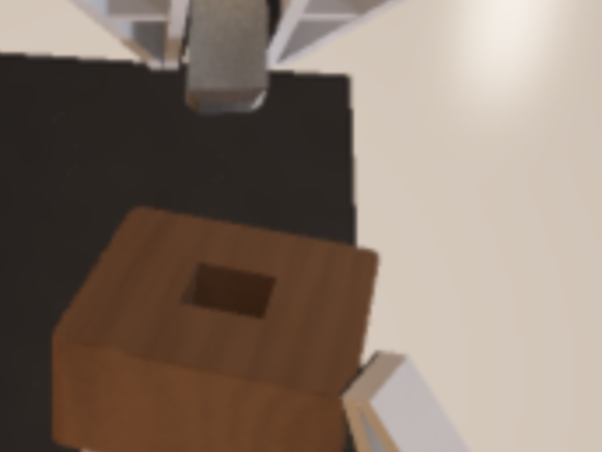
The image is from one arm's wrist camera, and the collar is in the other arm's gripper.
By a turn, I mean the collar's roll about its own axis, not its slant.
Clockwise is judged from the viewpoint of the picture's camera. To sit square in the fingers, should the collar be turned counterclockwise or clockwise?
Clockwise
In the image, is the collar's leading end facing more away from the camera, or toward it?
Toward
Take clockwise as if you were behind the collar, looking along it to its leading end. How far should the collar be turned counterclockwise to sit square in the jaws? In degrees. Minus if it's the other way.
27.9
